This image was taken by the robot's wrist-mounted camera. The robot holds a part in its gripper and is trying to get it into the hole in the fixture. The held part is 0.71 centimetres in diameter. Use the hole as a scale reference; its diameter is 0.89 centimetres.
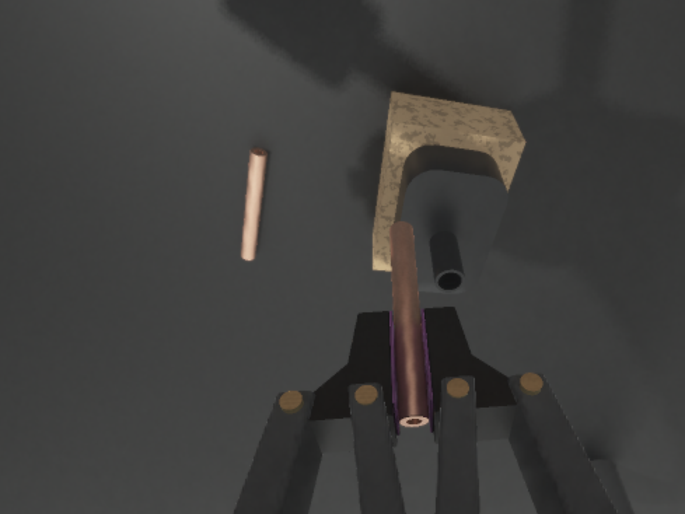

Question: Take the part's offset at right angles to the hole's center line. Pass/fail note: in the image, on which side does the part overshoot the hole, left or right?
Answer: Left

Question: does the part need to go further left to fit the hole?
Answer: no

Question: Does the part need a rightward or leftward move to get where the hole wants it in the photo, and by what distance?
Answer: Rightward, 13.8 mm

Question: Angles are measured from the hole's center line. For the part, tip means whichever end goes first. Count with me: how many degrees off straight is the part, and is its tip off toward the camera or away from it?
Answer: 9 degrees, toward the camera.

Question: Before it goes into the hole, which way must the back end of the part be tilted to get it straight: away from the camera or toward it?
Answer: The back end must be tilted 9° toward the camera.

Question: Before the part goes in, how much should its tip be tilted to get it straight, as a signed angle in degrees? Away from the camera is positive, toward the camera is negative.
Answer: +9°

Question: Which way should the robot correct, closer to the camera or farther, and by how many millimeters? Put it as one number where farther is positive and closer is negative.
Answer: +34.8 mm
